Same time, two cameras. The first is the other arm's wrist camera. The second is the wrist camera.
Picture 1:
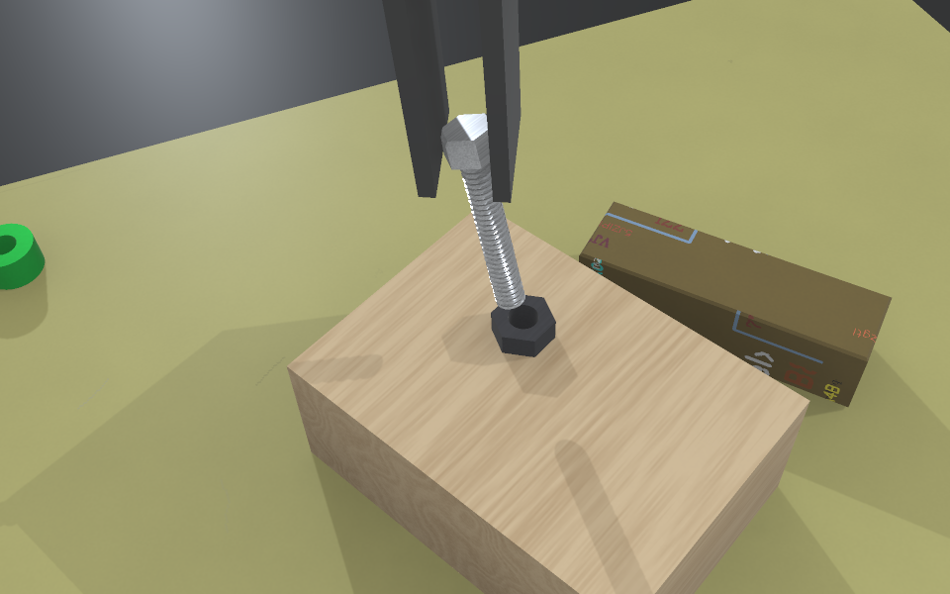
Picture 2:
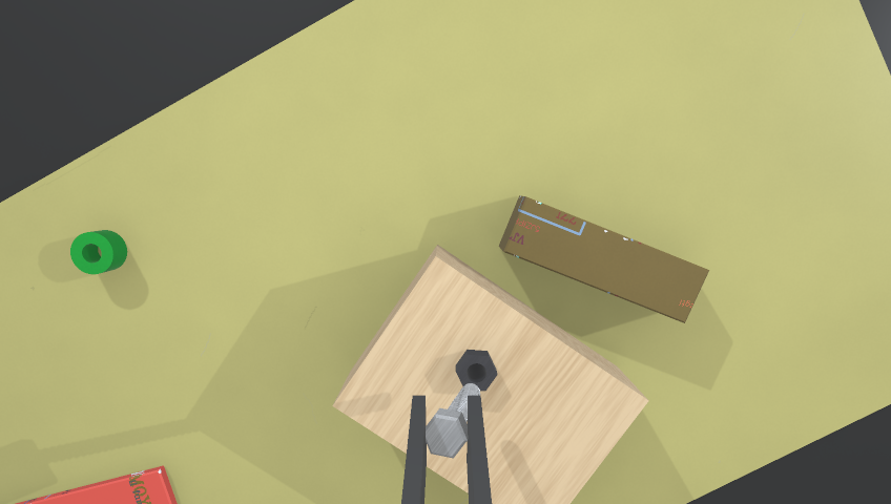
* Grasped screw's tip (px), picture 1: (510, 300)
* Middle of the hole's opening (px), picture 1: (523, 316)
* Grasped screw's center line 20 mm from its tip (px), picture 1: (490, 220)
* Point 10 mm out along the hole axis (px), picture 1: (523, 285)
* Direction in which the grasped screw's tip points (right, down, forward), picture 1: [0.21, 0.74, 0.64]
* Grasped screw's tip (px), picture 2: (470, 392)
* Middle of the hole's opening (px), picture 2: (476, 373)
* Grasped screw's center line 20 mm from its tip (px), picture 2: (459, 411)
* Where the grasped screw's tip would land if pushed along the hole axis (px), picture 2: (469, 381)
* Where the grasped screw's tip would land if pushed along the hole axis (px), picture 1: (511, 327)
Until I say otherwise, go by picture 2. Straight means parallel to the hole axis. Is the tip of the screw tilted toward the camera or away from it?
away
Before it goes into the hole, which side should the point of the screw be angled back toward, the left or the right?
It should be angled back toward the left.
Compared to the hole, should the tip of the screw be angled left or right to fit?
Left.
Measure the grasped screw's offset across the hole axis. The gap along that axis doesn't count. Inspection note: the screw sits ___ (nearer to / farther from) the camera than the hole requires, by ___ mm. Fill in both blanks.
Farther from, 2.6 mm
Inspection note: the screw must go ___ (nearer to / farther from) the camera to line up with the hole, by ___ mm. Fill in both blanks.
Nearer to, 2.6 mm
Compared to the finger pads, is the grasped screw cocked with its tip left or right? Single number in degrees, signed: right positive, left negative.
11
